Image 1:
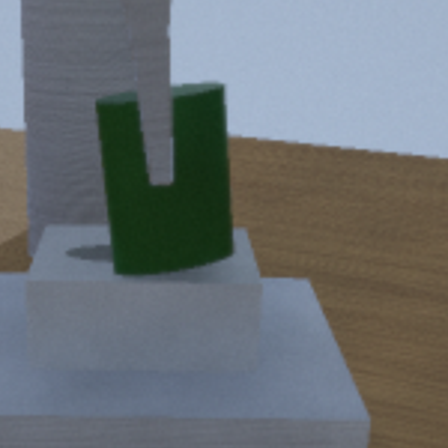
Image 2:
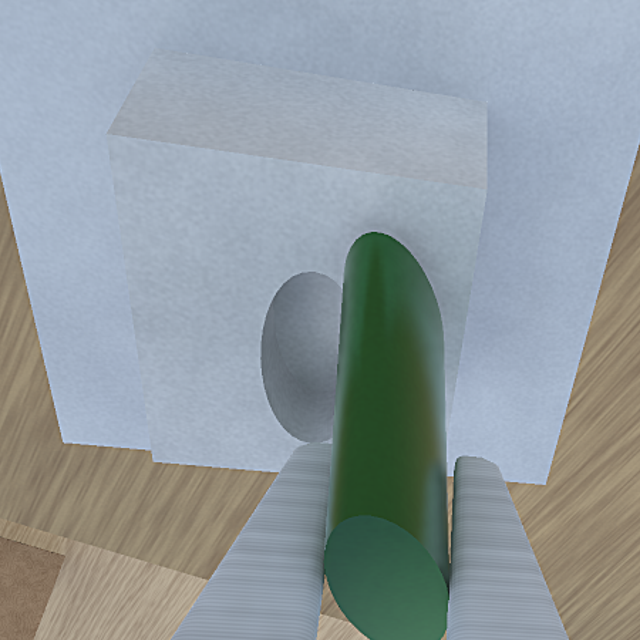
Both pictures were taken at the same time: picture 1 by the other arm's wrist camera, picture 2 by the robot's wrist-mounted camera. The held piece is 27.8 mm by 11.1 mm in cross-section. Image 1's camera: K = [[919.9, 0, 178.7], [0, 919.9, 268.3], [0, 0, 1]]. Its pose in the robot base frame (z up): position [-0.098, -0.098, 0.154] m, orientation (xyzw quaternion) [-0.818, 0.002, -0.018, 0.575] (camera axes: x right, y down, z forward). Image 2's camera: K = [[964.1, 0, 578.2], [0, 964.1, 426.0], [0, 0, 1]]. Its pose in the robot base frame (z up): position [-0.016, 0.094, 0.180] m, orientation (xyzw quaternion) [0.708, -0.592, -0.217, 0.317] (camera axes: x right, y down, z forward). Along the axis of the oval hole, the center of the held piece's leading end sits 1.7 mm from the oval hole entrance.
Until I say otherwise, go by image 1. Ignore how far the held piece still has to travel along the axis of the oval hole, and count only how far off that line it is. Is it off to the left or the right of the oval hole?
right

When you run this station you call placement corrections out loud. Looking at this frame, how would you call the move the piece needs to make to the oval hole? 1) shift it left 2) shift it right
1

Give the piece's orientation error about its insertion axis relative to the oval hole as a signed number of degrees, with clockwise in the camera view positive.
-15°

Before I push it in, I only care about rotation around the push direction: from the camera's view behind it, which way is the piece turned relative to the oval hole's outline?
Counterclockwise

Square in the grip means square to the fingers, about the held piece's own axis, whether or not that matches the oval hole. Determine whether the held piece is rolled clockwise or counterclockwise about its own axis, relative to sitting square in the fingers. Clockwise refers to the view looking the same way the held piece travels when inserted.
counterclockwise

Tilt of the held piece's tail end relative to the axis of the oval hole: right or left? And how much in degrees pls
left, 6 deg

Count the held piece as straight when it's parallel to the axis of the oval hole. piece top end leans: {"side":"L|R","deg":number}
{"side":"L","deg":6}

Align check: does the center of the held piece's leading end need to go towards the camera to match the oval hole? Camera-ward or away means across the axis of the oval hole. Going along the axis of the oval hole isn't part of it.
no

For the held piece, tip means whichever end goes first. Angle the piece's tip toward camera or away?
toward

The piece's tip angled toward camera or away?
away

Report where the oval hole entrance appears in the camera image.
(128, 253)

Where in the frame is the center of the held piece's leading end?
(174, 261)

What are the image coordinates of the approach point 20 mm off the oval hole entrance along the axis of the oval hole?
(129, 169)

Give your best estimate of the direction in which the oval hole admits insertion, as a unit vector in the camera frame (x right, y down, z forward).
[-0.03, 0.94, 0.34]

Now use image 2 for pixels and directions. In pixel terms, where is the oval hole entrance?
(312, 364)

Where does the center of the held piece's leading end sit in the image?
(395, 319)

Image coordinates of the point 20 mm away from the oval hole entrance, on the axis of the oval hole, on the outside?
(290, 479)

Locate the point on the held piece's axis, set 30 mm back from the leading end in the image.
(391, 524)

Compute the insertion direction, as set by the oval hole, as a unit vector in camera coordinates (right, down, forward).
[-0.07, -0.71, 0.70]

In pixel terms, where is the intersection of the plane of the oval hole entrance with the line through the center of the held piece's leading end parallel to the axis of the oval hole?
(396, 310)

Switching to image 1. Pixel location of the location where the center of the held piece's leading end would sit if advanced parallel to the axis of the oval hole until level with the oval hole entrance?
(174, 269)
